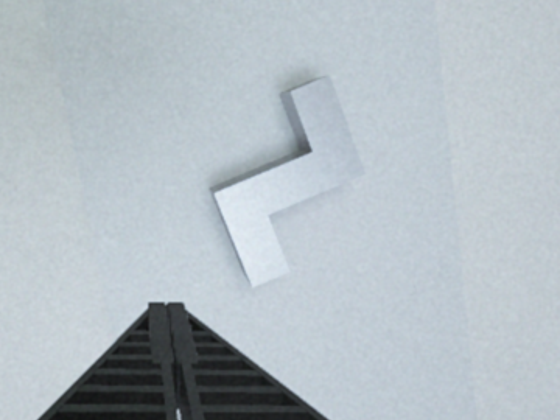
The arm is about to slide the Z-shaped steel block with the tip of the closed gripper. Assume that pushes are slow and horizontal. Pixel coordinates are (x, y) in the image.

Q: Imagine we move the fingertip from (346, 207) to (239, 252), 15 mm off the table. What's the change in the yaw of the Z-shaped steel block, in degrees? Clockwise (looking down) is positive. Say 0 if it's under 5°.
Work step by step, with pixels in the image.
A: In the image, it goes mostly left.
The center of mass is at (284, 181).
The push's line passes below the center of mass.
Pushing left, below the center of mass, turns it clockwise.
Answer: 21
